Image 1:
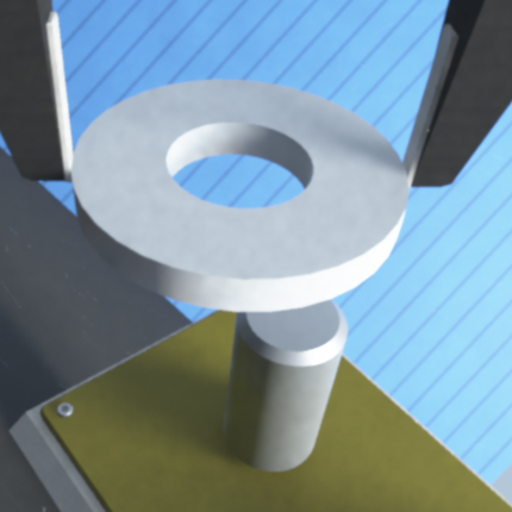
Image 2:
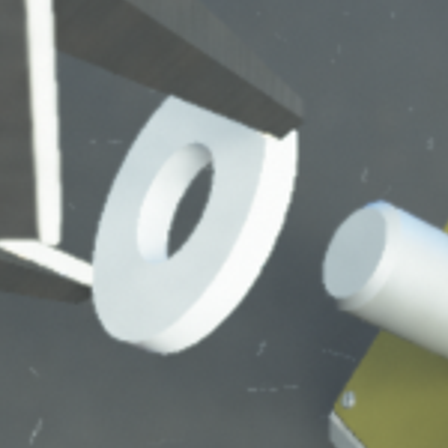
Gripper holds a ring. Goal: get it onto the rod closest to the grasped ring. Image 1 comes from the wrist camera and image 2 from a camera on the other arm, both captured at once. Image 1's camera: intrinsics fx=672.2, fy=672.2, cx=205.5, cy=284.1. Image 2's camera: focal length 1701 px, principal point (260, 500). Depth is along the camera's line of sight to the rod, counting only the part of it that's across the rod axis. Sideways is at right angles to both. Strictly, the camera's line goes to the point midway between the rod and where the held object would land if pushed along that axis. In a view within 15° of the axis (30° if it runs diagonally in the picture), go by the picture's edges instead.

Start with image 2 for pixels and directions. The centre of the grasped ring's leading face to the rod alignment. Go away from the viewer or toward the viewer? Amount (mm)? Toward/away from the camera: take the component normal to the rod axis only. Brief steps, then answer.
Image 2: leading end at (203, 216), rod at (354, 252)
Image 1: leading end at (237, 194), rod at (293, 315)
Let g be the gap along the axis, d the offset away from image 2's camera, and s the offset downward in image 2
s ≈ 6.7 mm
In image 2 it looks 30.2 mm out along the axis: 0.83 g + 0.55 d - 0.01 s = 30.2
In image 1 it looks -14.2 mm across the axis (right is positive): -0.88 d - 0.48 s = -14.2
Solving: g = 28.2 mm, d = 12.5 mm
So: toward, 12.5 mm
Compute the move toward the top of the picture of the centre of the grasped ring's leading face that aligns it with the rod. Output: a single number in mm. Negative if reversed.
6.7
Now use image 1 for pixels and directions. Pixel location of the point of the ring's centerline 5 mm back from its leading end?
(239, 172)
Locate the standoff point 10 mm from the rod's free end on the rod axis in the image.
(300, 281)
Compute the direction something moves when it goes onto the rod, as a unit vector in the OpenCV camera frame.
[-0.05, 0.70, 0.71]
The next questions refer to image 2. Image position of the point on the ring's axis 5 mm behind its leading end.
(183, 207)
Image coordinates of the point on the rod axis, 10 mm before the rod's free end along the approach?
(317, 233)
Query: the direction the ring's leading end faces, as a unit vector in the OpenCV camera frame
[0.78, 0.29, 0.56]
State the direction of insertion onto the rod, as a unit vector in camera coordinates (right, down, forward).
[0.78, 0.29, 0.56]
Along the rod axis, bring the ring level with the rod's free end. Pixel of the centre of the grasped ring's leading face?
(310, 267)
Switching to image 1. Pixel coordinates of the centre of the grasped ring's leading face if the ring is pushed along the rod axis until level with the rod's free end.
(226, 300)
